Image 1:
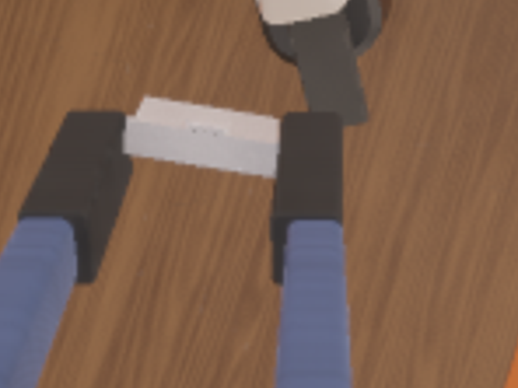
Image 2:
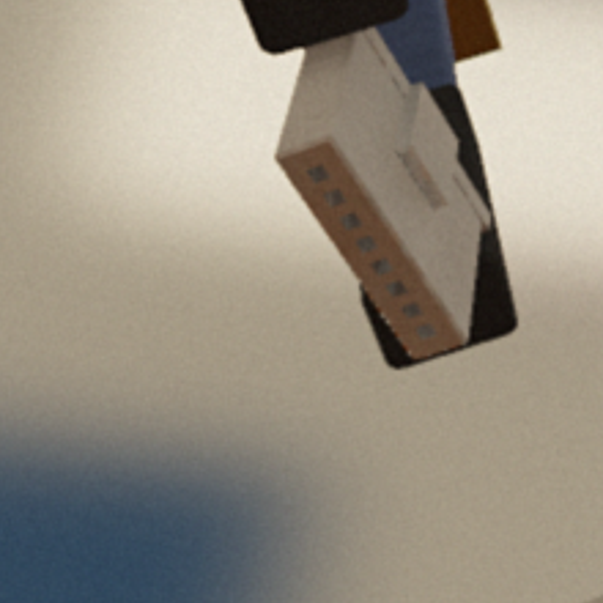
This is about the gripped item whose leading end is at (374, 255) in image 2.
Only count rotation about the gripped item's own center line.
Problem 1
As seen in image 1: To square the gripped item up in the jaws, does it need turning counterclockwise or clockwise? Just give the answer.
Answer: Counterclockwise
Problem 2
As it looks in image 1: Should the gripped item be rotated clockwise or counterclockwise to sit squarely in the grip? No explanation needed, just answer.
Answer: Counterclockwise
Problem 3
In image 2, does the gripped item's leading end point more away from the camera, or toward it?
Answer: Toward
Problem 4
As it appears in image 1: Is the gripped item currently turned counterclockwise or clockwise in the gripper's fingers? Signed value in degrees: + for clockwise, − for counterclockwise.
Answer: 10
